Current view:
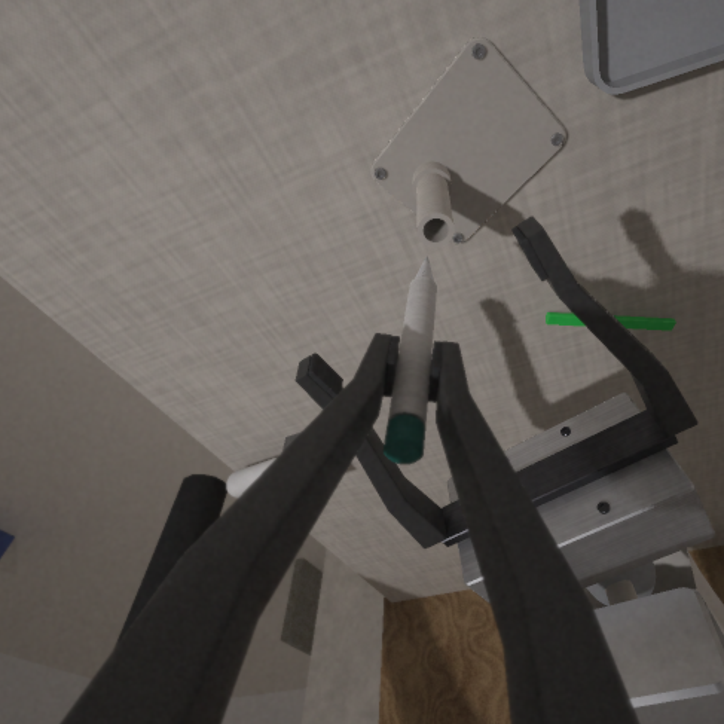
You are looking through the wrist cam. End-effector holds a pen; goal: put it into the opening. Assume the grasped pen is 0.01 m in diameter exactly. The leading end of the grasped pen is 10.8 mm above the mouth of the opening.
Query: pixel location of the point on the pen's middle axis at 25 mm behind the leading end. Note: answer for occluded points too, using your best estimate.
(422, 292)
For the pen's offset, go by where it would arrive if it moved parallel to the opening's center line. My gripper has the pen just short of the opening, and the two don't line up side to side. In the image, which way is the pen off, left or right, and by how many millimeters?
Left, 4.4 mm
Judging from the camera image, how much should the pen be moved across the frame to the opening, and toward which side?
4.4 mm toward the right
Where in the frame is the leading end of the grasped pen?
(427, 257)
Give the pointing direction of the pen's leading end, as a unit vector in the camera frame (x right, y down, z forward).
[0.07, -0.66, 0.75]
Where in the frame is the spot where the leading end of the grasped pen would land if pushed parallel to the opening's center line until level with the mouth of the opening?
(426, 244)
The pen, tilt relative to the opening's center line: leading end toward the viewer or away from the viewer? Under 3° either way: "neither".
neither
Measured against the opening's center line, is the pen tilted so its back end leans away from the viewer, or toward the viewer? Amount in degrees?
0°
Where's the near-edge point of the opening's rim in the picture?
(435, 218)
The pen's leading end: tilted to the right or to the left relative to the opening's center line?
Right
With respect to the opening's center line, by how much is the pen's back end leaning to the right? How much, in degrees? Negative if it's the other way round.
-5
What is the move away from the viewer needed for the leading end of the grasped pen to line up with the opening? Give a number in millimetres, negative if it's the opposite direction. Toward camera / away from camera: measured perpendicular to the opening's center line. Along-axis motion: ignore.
-5.8
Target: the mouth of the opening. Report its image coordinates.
(436, 230)
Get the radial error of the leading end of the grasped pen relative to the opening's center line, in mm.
7.3
